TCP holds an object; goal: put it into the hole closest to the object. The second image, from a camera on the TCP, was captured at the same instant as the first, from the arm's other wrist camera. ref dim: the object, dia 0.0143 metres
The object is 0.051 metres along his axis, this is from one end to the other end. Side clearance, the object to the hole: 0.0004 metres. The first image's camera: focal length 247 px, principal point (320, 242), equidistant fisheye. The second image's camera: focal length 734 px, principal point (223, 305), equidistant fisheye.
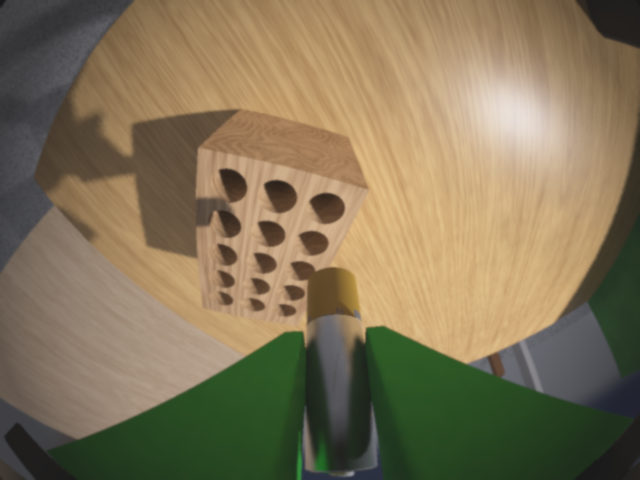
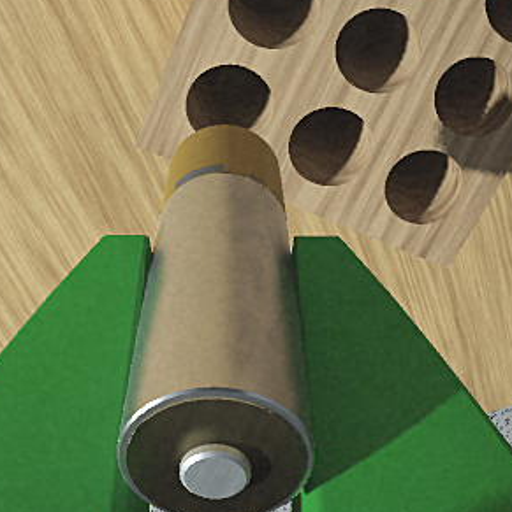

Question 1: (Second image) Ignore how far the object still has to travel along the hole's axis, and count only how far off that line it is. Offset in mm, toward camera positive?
1.6 mm
